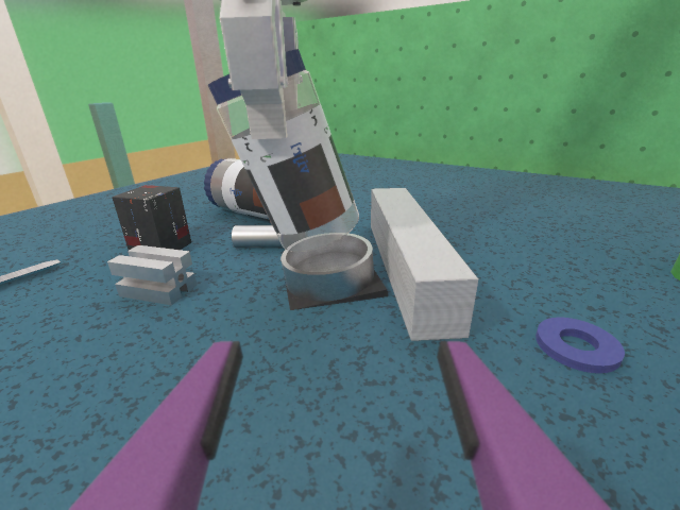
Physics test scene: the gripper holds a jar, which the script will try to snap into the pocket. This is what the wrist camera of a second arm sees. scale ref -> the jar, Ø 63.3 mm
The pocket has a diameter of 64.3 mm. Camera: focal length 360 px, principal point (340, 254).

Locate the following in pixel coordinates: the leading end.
(320, 230)
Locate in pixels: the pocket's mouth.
(326, 251)
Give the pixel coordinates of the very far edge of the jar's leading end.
(319, 217)
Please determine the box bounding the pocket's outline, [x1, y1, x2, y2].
[285, 234, 367, 272]
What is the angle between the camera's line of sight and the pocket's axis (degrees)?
63.8 degrees
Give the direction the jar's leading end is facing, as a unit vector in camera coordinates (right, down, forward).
[0.33, 0.83, 0.45]
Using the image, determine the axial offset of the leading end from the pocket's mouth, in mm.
17 mm
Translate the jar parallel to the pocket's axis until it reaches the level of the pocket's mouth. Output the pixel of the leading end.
(323, 250)
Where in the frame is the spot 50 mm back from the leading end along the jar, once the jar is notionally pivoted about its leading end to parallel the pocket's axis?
(311, 165)
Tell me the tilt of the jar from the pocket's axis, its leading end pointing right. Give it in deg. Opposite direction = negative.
13.3
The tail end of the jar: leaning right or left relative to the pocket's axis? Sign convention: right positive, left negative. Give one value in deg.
-13.3
